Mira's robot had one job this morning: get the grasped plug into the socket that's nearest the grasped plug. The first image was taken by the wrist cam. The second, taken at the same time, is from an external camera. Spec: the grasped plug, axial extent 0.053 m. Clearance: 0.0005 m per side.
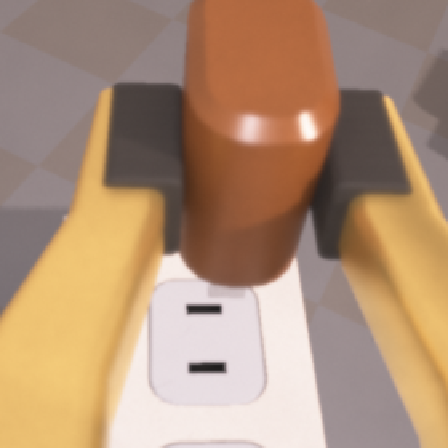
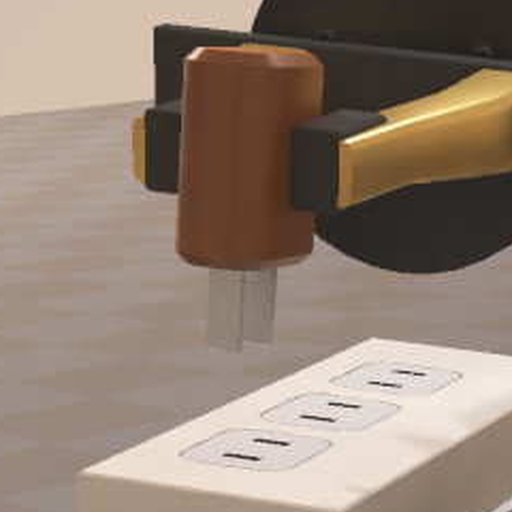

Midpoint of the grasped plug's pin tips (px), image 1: [224, 263]
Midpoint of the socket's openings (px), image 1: [205, 337]
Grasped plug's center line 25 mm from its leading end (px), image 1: [239, 177]
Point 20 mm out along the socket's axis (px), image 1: [213, 278]
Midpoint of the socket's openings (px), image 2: [257, 449]
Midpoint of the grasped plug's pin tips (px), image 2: [239, 348]
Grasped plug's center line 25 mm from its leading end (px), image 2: [247, 208]
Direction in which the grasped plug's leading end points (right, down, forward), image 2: [-0.08, 0.97, 0.21]
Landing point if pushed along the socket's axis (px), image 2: [236, 452]
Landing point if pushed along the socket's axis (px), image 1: [216, 321]
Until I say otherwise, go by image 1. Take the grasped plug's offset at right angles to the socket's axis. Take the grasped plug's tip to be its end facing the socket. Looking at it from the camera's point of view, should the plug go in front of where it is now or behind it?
front
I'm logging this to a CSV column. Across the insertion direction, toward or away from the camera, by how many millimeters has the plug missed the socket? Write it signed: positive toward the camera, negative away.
-4.0
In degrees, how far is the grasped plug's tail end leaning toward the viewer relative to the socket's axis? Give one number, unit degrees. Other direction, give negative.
+4
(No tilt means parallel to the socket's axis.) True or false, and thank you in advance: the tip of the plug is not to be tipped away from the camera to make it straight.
True
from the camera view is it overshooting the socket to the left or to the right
to the right
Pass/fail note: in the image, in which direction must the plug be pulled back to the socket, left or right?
Left
